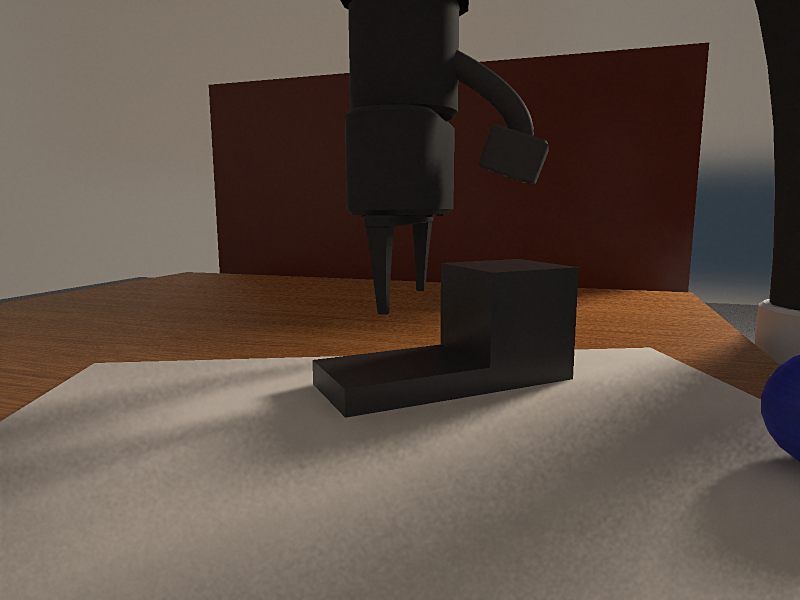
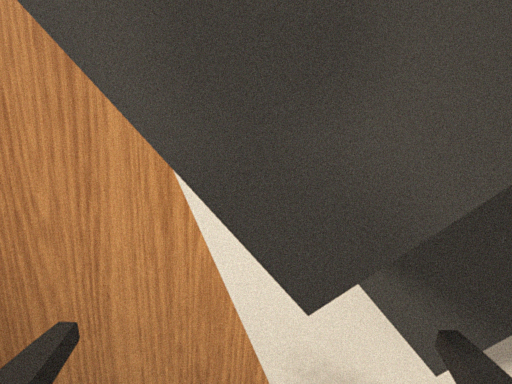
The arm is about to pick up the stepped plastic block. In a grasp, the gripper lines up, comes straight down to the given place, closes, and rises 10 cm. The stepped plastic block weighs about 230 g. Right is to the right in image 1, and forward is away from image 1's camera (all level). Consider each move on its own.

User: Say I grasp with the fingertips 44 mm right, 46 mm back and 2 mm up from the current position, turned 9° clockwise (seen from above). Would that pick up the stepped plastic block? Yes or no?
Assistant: No

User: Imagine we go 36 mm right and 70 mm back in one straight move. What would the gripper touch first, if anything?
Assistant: The stepped plastic block

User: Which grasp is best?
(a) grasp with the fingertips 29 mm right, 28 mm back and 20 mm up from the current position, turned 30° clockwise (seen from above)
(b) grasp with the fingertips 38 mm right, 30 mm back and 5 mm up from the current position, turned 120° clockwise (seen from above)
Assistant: (b)

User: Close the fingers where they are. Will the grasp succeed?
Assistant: No

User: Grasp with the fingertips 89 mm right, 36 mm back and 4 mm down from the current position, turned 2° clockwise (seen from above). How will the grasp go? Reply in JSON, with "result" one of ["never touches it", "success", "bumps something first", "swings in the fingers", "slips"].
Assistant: {"result": "slips"}

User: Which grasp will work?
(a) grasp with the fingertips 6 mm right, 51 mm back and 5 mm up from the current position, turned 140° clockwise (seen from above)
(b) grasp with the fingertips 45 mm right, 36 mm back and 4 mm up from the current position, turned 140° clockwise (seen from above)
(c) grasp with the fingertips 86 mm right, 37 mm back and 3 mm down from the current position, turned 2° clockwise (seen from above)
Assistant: (b)

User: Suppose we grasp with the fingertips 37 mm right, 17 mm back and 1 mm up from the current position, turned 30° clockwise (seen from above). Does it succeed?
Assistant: No
